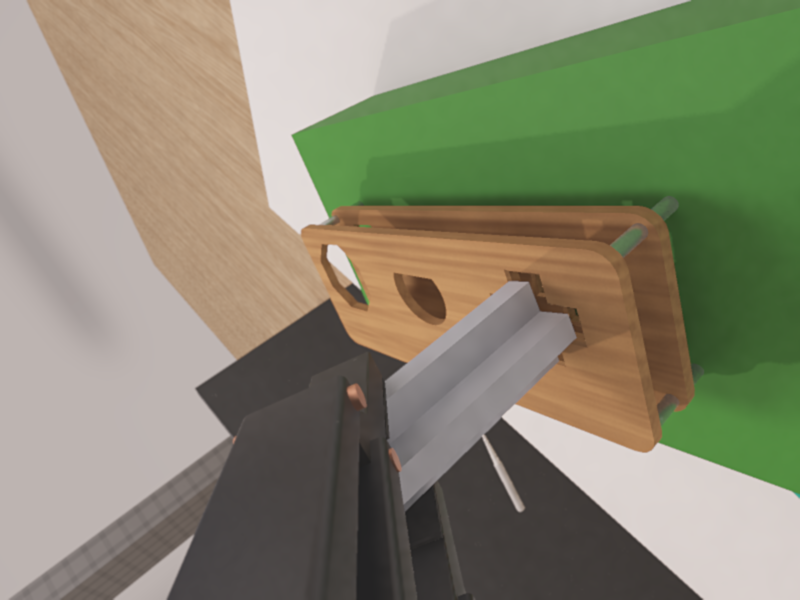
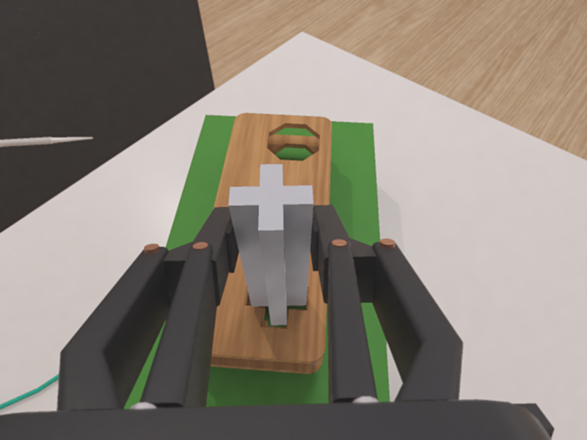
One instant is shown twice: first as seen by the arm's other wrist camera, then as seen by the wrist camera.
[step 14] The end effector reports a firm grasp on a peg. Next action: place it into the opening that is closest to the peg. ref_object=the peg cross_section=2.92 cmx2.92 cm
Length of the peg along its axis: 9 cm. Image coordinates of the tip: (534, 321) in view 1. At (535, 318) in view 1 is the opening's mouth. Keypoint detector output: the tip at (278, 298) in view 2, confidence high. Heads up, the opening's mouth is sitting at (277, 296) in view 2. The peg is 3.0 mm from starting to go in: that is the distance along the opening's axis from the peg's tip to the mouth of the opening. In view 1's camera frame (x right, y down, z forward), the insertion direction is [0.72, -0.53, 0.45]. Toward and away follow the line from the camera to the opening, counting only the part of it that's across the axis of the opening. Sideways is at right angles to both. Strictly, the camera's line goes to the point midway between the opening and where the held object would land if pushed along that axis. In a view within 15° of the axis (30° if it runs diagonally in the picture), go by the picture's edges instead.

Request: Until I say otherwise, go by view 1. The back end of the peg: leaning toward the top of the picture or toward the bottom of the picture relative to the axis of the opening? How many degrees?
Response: 0°
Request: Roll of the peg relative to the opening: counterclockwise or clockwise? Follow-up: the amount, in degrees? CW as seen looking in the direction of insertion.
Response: 6° counterclockwise
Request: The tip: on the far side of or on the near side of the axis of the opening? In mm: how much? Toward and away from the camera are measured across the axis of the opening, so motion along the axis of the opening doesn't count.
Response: 2.7 mm to the near side
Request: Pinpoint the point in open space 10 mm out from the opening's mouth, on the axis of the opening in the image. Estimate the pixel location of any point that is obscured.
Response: (515, 335)
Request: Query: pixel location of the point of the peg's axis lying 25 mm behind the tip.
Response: (482, 367)
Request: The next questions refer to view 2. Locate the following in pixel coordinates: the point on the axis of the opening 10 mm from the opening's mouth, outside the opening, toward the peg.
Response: (276, 288)
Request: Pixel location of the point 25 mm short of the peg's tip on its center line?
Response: (277, 278)
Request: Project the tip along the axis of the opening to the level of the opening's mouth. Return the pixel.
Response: (279, 300)
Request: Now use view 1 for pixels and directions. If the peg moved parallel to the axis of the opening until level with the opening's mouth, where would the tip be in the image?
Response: (540, 316)
